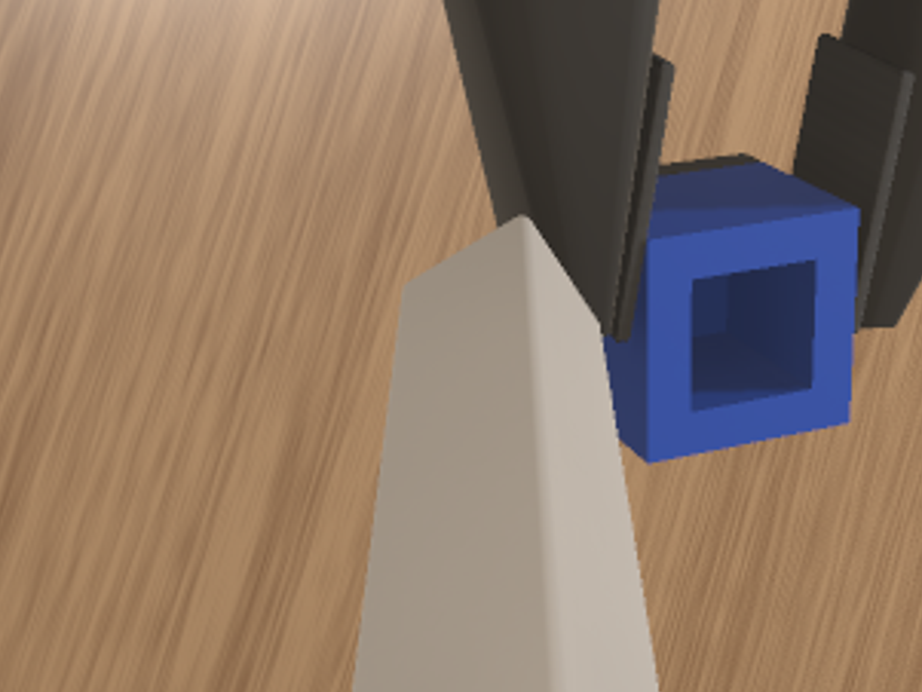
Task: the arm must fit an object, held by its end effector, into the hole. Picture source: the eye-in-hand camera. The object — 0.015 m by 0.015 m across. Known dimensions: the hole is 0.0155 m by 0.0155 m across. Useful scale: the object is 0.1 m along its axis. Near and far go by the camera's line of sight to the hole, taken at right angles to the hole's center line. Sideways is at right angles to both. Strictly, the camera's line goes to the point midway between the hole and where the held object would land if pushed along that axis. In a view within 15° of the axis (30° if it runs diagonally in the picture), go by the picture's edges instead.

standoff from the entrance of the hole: 3.7 mm
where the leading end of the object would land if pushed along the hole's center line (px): (488, 298)
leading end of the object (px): (501, 309)
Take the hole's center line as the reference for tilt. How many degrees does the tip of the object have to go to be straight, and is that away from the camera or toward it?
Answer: 16°, toward the camera
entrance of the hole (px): (753, 335)
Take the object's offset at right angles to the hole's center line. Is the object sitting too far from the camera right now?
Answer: No
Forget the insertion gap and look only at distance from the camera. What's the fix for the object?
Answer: Move it away from the camera.
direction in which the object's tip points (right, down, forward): [-0.02, -0.34, 0.94]
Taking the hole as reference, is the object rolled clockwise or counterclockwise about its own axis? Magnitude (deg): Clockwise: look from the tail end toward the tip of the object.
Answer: 31 deg counterclockwise
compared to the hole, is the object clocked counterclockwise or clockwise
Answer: counterclockwise
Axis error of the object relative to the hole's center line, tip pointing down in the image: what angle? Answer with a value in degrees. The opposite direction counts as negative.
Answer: -15
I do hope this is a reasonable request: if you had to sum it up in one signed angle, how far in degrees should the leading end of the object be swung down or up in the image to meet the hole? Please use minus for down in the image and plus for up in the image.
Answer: -15°
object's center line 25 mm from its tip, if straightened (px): (607, 399)
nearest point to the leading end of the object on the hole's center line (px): (770, 347)
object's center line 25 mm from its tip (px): (504, 415)
